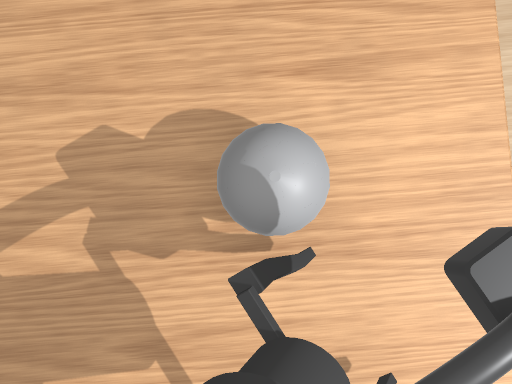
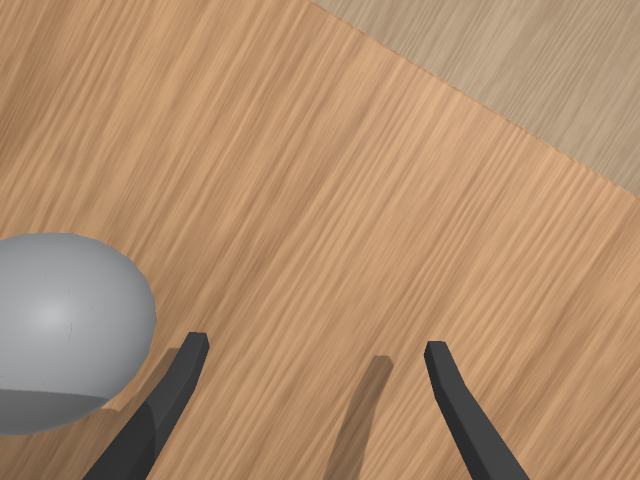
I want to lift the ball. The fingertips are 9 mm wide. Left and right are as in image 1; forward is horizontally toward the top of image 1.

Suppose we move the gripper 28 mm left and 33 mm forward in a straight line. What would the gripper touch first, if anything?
The ball
